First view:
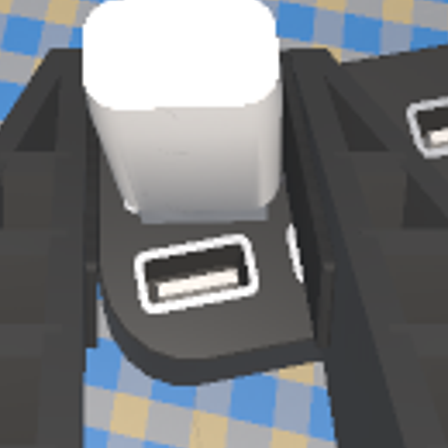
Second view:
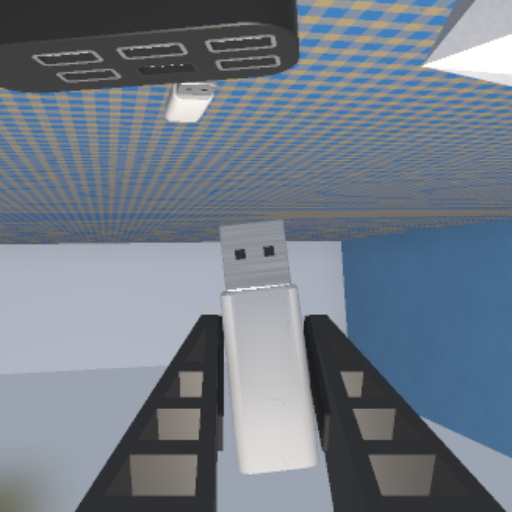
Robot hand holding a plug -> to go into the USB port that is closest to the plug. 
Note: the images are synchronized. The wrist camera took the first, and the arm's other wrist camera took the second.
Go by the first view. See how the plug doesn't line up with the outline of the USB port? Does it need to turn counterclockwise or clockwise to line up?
counterclockwise
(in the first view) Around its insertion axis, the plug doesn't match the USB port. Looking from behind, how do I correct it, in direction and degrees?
Counter-clockwise by 9.6°
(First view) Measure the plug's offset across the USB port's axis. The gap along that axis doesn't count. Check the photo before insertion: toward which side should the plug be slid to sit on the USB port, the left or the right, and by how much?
The right, 0.8 mm
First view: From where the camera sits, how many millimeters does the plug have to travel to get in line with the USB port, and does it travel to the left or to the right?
0.8 mm, to the right
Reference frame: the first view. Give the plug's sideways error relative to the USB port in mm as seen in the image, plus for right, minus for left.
-0.8 mm
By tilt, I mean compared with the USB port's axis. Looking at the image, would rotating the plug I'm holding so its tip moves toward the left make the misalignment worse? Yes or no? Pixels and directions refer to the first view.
No
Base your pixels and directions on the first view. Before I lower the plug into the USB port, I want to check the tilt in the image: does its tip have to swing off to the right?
No
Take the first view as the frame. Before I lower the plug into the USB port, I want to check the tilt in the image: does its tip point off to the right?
Yes
